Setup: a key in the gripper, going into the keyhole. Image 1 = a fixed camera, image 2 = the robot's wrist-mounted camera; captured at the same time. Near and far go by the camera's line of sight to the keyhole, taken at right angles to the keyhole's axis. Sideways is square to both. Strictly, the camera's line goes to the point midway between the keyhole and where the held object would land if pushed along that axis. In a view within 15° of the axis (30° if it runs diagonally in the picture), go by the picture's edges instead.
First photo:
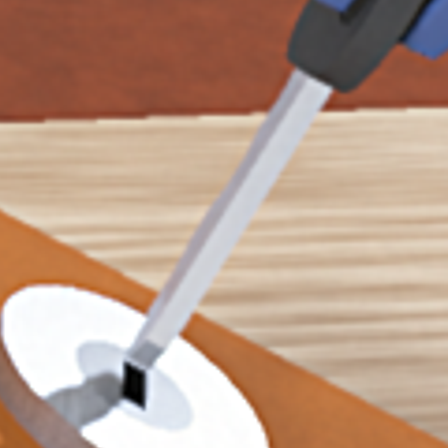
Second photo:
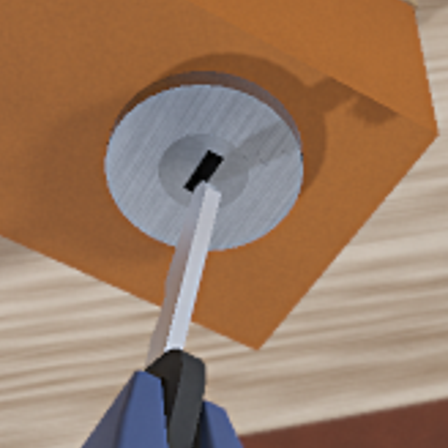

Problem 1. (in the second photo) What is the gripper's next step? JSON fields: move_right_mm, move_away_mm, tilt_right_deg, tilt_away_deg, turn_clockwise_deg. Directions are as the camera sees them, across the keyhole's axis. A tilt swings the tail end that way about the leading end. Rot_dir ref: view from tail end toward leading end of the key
{"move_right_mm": -0.5, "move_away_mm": -1.2, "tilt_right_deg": 8, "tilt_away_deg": -16, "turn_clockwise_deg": -2}

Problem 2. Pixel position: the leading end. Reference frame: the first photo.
[136, 361]

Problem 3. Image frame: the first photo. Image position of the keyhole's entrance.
[134, 385]

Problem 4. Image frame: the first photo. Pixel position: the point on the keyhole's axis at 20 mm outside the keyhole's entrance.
[248, 233]

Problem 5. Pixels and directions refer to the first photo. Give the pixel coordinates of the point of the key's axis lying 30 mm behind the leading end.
[300, 98]

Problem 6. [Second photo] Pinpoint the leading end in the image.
[205, 187]

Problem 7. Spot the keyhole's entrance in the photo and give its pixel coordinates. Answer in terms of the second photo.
[203, 172]

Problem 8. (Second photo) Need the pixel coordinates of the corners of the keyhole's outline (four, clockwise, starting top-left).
[208, 149], [224, 157], [198, 195], [183, 187]

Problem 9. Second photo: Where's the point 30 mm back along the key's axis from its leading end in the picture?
[162, 357]

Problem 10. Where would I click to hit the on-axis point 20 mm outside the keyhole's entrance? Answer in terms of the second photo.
[196, 255]

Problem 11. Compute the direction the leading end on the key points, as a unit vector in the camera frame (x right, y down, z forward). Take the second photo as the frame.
[0.22, -0.83, 0.51]

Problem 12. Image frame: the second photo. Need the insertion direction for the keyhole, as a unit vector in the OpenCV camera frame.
[0.08, -0.68, 0.73]

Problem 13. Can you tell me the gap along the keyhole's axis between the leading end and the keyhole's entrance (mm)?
2.0 mm

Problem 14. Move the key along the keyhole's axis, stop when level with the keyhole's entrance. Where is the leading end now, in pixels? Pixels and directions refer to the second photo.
[206, 180]

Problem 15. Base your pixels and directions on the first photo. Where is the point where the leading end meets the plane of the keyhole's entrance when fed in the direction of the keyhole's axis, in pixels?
[125, 376]

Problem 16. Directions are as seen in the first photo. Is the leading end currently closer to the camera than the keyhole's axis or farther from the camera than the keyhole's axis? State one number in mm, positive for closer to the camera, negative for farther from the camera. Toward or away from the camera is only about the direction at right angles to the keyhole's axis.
-0.6
